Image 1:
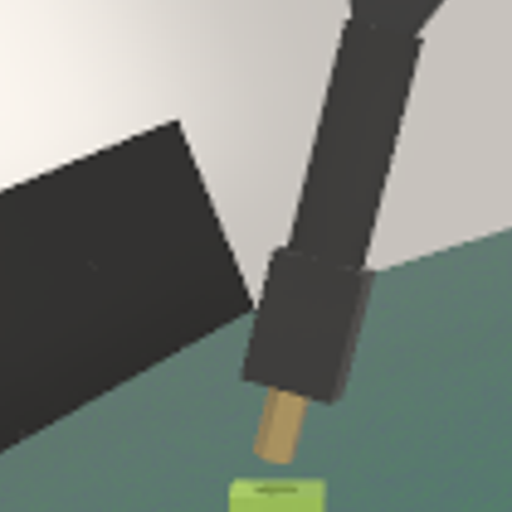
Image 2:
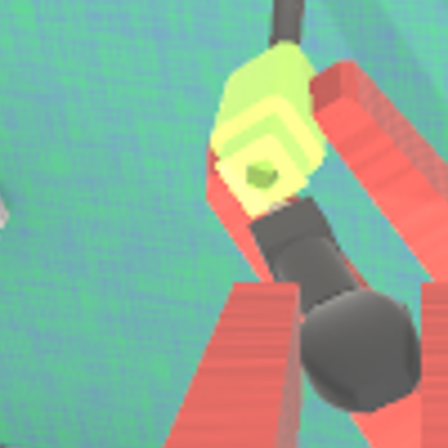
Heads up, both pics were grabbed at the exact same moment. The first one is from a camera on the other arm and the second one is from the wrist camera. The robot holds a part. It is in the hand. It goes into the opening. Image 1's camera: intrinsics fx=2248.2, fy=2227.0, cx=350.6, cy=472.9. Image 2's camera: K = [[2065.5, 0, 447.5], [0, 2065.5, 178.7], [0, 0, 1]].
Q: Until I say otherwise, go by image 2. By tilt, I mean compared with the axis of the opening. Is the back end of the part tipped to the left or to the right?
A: right

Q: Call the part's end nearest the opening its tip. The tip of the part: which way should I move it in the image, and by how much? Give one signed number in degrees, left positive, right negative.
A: -11°

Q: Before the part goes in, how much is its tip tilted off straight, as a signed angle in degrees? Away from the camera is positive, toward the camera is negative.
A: +9°

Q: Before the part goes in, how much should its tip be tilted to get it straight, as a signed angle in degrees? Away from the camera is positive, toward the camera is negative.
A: -9°

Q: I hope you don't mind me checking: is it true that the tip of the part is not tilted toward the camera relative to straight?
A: Yes

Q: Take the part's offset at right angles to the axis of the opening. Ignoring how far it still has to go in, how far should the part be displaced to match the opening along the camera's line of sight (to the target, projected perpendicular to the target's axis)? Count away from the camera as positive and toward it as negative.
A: -2.9 mm

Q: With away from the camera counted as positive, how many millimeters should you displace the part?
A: -2.9 mm

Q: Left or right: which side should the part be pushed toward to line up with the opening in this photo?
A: left

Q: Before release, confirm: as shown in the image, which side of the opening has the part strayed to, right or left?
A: Right
